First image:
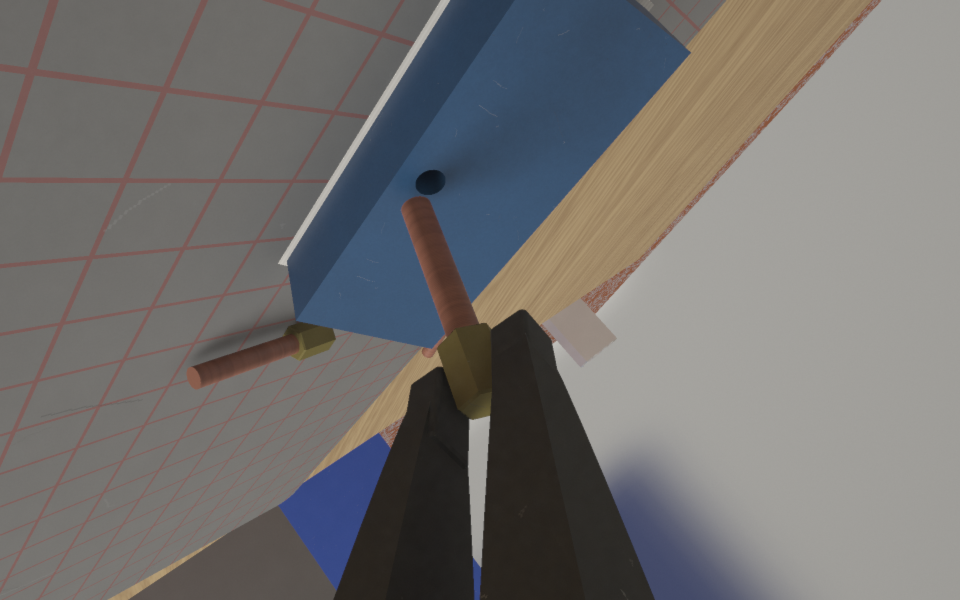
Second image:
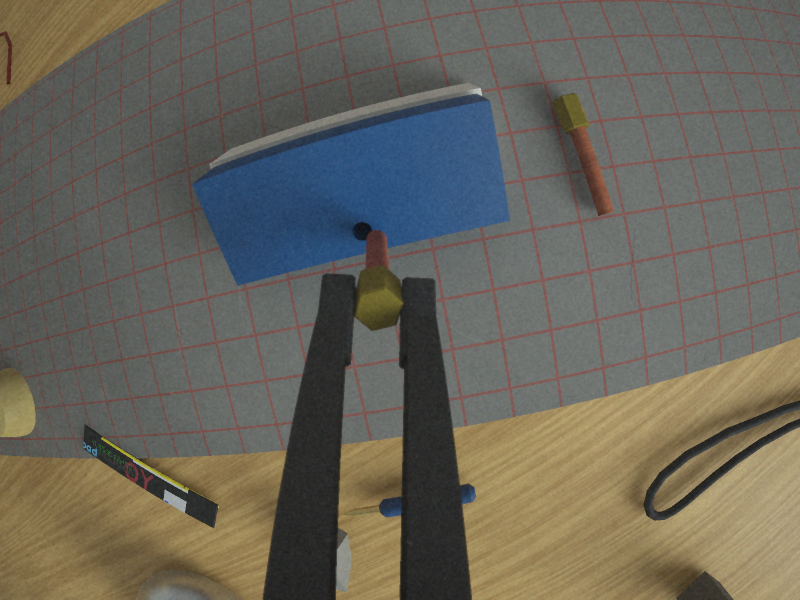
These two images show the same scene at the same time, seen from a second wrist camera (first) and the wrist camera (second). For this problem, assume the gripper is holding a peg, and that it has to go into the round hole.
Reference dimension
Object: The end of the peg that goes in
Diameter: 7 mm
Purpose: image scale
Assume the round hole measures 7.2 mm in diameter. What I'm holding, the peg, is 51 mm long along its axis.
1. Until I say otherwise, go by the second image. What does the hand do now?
Tilt the peg's back end 5.5° farther from the camera, pivoting on its tip. Shift the peg 0.0053 m left. Then push it straight in.
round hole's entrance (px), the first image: [430, 182]
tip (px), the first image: [416, 207]
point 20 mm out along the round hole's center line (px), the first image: [454, 241]
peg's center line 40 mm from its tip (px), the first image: [471, 353]
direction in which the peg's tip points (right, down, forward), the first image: [-0.32, -0.78, 0.54]
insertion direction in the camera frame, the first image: [-0.29, -0.73, 0.62]
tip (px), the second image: [376, 239]
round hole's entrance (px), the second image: [362, 231]
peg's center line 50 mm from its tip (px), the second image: [378, 308]
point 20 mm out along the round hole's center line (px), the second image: [358, 256]
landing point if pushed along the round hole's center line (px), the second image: [377, 233]
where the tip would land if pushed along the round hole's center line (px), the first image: [411, 194]
